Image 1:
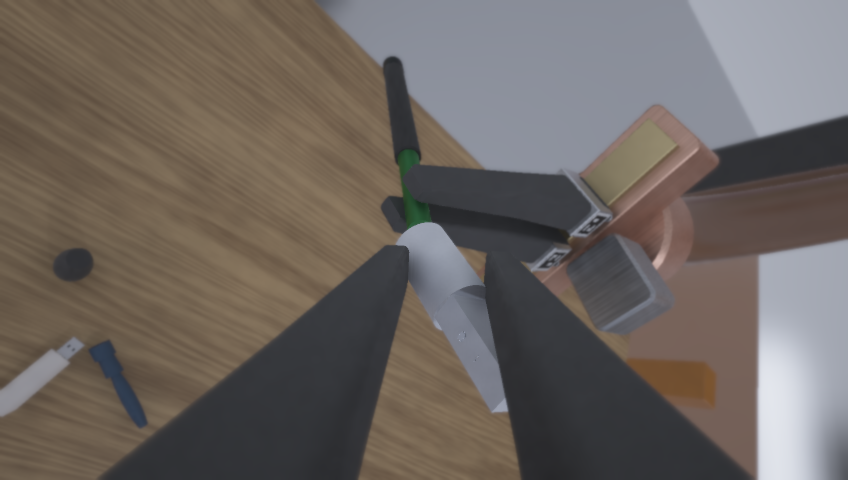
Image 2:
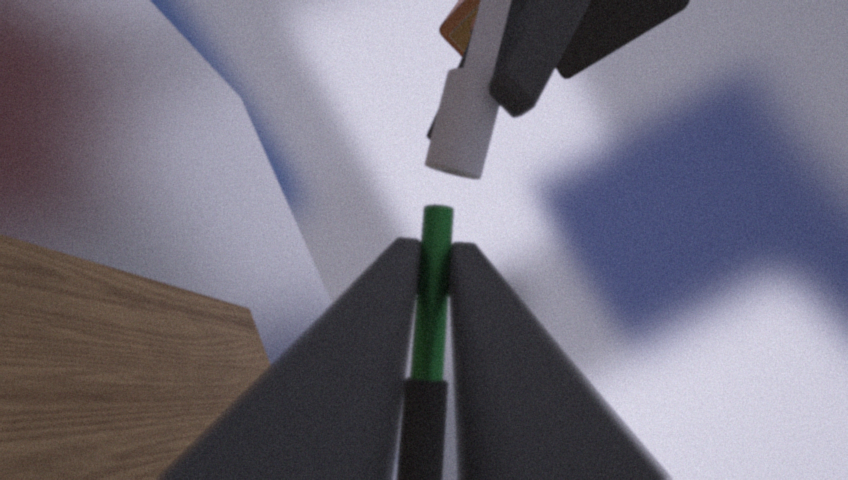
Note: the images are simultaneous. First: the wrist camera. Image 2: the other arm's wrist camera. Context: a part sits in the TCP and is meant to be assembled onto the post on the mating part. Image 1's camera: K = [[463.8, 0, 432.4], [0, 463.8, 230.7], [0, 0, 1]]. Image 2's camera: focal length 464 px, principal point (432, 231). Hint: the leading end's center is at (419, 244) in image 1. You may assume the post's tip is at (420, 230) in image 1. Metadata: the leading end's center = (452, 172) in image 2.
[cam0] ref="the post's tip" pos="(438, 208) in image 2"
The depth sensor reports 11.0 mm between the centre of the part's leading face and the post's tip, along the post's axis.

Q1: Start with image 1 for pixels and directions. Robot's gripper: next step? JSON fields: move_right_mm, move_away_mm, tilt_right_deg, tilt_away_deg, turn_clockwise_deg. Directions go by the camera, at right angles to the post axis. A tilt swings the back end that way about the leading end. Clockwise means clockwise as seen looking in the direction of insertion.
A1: {"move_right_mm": 0.8, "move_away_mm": 4.6, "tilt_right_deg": -18, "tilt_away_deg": -3, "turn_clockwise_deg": 0}
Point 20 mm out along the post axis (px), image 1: (428, 279)
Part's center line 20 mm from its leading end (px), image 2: (471, 95)
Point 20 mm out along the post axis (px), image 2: (444, 132)
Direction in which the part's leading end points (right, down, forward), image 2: [-0.25, 0.97, 0.03]
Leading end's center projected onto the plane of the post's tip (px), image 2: (449, 213)
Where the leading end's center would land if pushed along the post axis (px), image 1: (415, 218)
